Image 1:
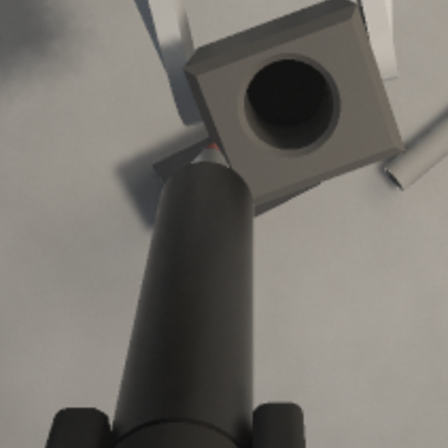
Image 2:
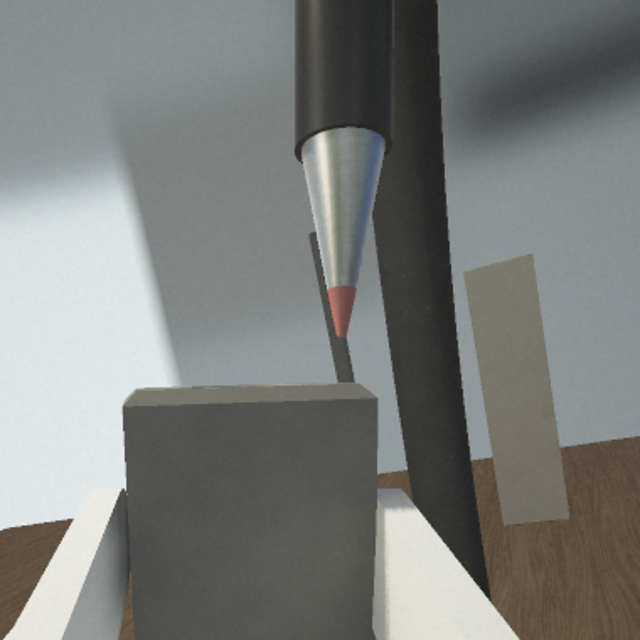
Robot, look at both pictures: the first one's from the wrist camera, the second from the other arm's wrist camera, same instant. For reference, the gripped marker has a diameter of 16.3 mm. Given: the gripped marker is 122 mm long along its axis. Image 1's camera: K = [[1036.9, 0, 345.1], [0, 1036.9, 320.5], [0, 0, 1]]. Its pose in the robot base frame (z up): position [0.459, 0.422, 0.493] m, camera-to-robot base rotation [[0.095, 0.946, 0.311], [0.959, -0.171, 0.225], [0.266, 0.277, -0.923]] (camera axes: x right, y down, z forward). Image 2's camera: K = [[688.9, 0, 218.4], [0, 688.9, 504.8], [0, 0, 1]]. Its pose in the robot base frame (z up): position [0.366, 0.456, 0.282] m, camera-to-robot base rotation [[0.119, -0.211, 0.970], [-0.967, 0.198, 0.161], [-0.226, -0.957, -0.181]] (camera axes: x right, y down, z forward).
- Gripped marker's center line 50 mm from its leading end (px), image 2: (343, 36)
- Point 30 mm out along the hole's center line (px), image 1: (293, 128)
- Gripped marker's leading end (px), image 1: (212, 146)
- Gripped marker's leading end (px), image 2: (341, 336)
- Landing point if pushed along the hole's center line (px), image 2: (341, 382)
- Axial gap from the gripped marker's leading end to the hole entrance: 8 mm
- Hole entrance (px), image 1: (289, 106)
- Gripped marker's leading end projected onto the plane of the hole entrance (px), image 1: (214, 140)

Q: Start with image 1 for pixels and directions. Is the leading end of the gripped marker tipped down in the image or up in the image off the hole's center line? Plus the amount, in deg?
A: Up, 9°

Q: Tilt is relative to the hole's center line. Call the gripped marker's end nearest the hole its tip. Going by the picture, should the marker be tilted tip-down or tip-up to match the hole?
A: tip-down

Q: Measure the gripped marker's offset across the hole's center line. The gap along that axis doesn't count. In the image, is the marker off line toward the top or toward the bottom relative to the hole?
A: Toward the bottom

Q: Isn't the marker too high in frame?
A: No
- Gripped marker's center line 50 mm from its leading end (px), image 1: (202, 249)
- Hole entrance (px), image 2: (244, 385)
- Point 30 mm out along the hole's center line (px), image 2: (240, 194)
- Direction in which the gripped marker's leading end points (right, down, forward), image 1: [-0.08, -0.48, 0.88]

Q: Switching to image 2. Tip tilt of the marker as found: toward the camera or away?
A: As found, the tip is tilted 9° toward the camera.
